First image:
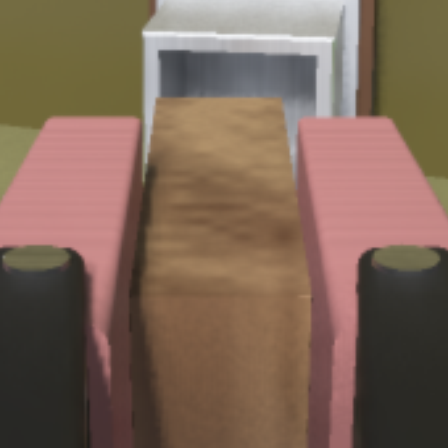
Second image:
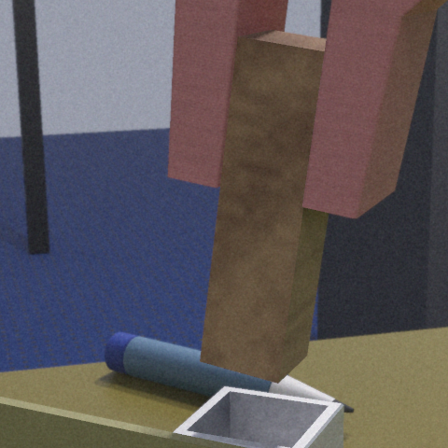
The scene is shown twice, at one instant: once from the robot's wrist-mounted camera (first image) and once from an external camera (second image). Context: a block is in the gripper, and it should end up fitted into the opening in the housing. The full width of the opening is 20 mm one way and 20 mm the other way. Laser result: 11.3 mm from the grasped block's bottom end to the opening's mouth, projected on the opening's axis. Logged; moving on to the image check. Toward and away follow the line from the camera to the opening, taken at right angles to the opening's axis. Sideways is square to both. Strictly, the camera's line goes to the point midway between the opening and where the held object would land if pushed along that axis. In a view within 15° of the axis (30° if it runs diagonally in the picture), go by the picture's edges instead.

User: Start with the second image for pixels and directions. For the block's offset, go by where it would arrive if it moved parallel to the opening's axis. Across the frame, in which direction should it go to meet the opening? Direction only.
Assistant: right
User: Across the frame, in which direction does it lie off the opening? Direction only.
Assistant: left
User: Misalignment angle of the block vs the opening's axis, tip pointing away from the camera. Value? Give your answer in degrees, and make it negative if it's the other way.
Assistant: 3
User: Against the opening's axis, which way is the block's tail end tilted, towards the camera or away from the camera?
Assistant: Towards
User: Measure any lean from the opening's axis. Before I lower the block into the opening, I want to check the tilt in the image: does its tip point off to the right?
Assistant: No
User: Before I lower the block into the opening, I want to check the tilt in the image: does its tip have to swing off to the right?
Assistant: Yes
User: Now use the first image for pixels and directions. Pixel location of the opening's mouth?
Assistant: [237, 128]
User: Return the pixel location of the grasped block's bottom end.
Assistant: [218, 157]
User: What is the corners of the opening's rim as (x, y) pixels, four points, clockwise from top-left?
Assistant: [158, 49], [317, 55], [313, 205], [160, 197]
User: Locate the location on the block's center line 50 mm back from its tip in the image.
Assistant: [220, 342]
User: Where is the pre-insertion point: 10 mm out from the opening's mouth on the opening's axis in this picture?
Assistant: [226, 153]
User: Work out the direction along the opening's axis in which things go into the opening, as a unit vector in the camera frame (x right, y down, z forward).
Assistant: [0.14, -0.32, 0.94]
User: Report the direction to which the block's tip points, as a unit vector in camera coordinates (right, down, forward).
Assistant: [0.00, -0.32, 0.95]
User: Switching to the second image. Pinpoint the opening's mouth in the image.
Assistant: [259, 417]
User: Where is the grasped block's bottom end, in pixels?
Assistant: [254, 358]
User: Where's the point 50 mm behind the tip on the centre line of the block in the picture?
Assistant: [291, 80]
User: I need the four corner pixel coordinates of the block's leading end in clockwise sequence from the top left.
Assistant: [199, 361], [232, 335], [307, 356], [278, 383]
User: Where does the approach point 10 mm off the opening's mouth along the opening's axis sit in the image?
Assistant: [258, 366]
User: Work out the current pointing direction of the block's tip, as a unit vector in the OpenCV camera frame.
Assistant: [-0.11, 0.93, 0.34]
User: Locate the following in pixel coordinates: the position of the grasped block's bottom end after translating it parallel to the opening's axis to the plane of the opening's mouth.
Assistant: [254, 417]
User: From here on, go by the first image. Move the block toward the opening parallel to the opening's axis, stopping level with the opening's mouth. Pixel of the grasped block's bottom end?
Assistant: [230, 128]
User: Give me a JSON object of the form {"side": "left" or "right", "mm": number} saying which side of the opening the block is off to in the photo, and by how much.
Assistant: {"side": "left", "mm": 1}
